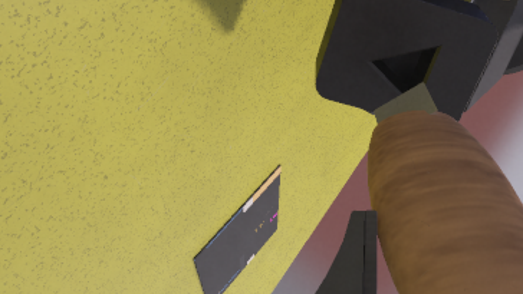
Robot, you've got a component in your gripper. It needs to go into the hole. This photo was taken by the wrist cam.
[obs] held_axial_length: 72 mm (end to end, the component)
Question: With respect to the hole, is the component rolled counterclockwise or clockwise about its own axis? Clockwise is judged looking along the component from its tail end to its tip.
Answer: counterclockwise
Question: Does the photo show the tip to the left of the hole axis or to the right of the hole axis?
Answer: left
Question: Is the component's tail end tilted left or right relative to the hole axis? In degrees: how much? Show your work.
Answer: Tip at [405, 107]
50 mm back along its center line: [456, 235]
If it were straight, that would be at [441, 232]
The difference has a component of 13.8 px right
At about 5.39 px/mm, that's 13.8 / 5.39 = 2.6 mm
Its tail end leans asin(2.6 / 50) = 3° that way, so its tip points left
Final answer: right, 3 degrees
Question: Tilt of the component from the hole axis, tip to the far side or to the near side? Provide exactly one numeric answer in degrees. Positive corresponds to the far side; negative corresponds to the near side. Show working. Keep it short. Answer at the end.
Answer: If it were straight, the component would be seen about 29° from end-on
It's seen about 31° from end-on
Its tail end leans 31 - 29 = 2° to the far side, so its tip points to the near side
Final answer: -2
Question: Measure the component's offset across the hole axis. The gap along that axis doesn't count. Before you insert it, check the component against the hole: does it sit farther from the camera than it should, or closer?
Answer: Farther
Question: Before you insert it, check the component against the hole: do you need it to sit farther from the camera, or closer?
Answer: Closer
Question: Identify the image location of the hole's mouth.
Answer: [407, 73]
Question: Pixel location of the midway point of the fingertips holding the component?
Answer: [454, 219]
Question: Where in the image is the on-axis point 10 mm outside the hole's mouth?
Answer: [412, 88]
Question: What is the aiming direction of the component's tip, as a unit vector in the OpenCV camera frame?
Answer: [-0.08, -0.46, 0.88]
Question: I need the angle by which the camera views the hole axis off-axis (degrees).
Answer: 26 degrees
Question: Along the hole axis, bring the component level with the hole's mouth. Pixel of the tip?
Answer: [400, 90]
